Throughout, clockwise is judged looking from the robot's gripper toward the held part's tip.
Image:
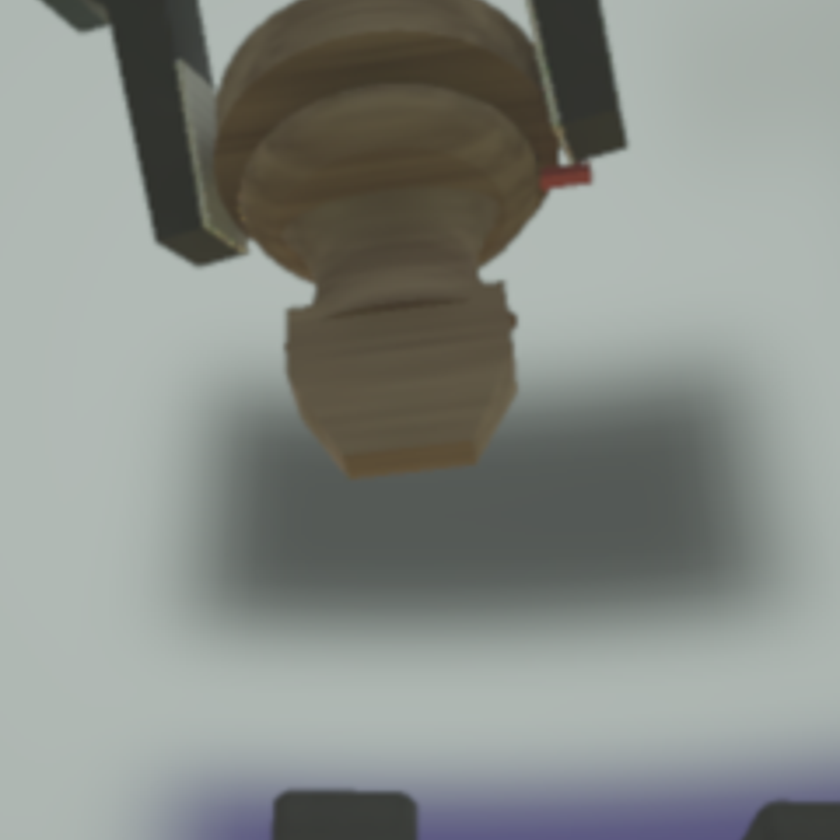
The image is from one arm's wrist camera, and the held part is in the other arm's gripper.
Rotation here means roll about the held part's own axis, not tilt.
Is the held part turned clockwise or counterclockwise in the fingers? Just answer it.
counterclockwise
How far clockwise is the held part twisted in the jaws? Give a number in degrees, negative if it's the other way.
-11.2
